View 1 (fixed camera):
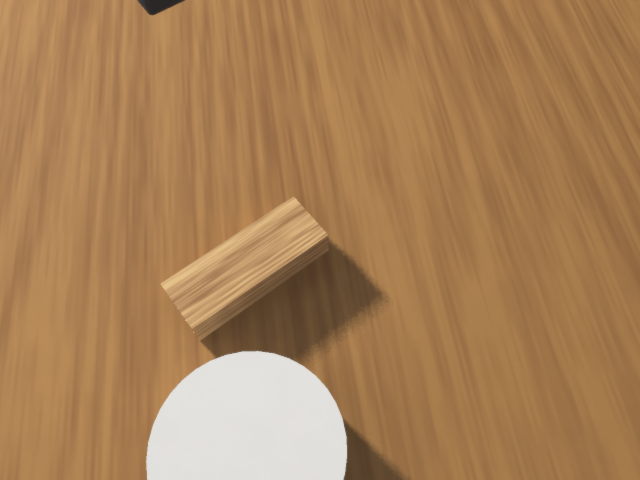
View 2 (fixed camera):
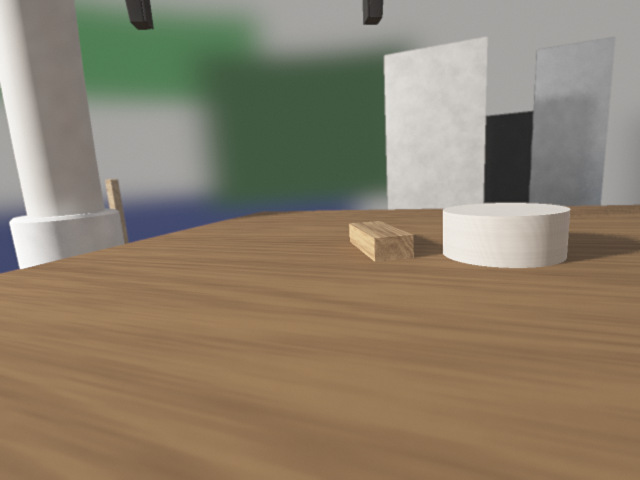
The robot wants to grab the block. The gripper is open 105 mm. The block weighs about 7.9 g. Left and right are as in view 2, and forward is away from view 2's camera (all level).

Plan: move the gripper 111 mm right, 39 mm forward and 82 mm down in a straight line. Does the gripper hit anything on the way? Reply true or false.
false
